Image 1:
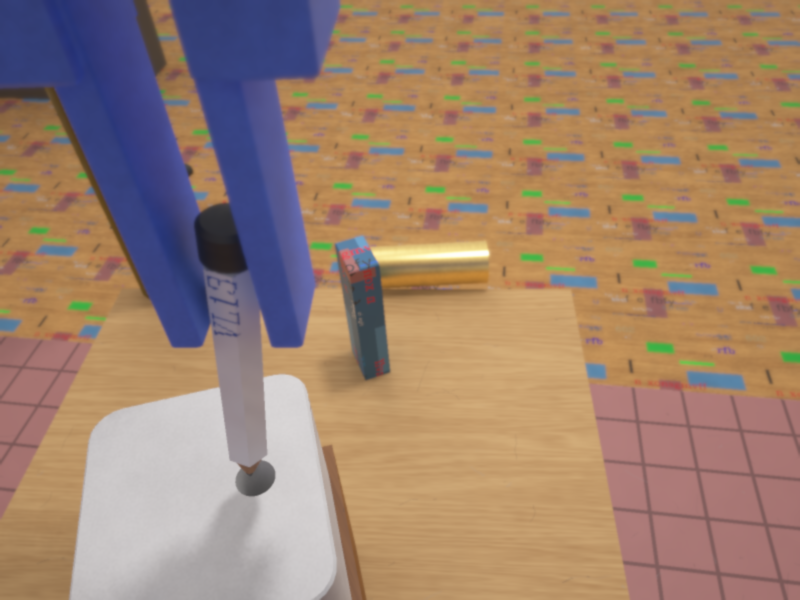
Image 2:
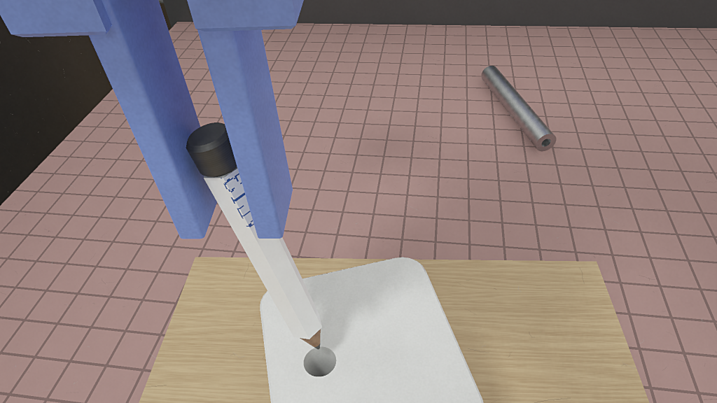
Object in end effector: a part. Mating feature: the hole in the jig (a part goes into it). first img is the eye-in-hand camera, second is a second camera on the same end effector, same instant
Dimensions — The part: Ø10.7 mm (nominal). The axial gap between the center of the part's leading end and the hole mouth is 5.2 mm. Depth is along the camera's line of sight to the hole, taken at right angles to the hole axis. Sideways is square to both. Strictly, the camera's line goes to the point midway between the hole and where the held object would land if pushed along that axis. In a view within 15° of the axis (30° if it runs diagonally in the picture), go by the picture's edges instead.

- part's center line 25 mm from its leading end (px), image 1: (245,423)
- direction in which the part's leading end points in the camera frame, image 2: [0.23, 0.73, 0.65]
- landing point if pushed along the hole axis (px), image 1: (254,484)
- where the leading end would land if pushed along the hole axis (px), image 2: (320,356)
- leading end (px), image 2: (318,348)
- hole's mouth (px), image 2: (319,361)
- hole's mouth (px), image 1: (255,477)
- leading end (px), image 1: (250,474)
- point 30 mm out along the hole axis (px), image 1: (228,414)
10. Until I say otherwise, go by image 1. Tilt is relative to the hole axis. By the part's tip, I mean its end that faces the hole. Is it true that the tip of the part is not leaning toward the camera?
Yes
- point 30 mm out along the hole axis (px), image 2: (309,309)
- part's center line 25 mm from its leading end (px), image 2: (295,303)
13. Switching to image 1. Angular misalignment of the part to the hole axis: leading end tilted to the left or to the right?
left
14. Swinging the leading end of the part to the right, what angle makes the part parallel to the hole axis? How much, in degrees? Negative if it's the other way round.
+8
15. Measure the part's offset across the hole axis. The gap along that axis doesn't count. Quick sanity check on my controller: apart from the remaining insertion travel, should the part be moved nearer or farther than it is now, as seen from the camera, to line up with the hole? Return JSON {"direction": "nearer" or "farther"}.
{"direction": "farther"}
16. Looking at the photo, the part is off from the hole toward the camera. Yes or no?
Yes
